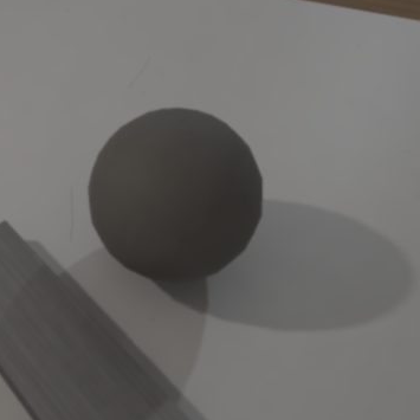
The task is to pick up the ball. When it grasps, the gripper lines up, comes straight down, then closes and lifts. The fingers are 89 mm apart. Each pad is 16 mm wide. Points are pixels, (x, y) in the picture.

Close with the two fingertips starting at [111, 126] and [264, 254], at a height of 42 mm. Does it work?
Yes
